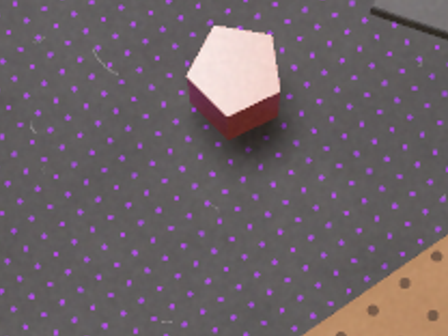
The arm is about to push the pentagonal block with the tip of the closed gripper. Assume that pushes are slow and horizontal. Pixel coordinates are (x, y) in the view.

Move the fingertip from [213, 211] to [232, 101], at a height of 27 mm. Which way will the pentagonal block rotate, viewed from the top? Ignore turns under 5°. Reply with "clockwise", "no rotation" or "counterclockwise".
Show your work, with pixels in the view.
In the view, it goes mostly up.
The center of mass is at [236, 82]. Projected to the push's height, it's at [236, 77].
The push's line passes through the center of mass.
Pushing up, through the center of mass, slides it with almost no turn.
Answer: no rotation
